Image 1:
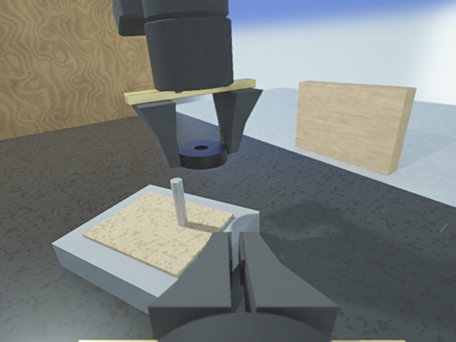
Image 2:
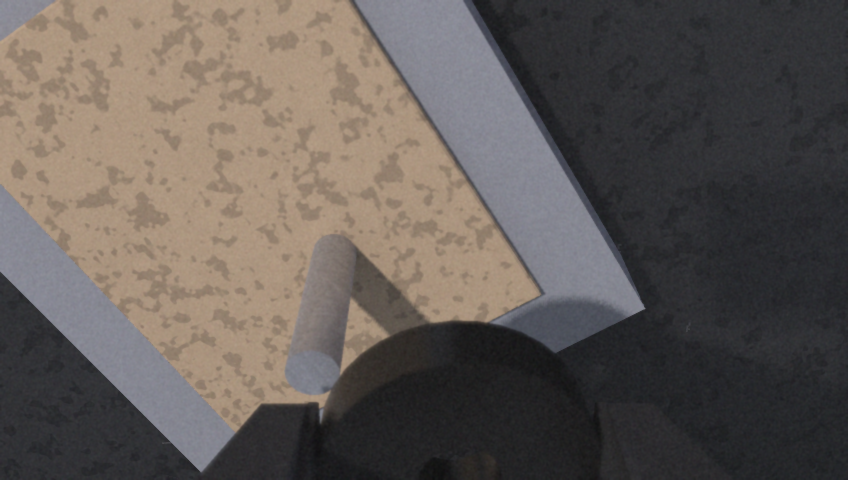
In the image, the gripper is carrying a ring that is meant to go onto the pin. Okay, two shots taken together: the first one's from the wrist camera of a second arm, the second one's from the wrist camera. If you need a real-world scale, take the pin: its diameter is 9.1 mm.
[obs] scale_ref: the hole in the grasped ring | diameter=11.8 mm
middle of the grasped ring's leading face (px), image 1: (202,160)
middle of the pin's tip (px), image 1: (176,180)
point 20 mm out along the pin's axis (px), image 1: (172,156)
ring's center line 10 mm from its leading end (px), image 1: (201,148)
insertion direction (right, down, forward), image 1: [0.06, 0.90, 0.44]
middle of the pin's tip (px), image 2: (312,373)
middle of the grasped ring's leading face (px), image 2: (453,430)
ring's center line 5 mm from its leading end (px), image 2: (456,453)
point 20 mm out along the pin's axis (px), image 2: (296,458)
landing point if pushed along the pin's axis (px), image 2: (451,381)
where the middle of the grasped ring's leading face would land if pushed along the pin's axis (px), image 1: (203,173)
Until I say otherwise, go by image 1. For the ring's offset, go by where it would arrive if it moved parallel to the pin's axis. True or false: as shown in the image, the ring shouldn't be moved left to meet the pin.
False
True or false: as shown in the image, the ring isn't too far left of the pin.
True
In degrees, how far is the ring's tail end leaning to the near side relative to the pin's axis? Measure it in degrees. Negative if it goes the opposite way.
-0.9
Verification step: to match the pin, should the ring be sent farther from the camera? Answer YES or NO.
NO
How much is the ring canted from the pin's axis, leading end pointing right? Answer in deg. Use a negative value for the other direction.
-2.6
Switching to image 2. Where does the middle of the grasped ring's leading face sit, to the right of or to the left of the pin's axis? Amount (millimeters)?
23 mm right
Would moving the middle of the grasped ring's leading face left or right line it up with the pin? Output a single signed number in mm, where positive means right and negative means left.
-23
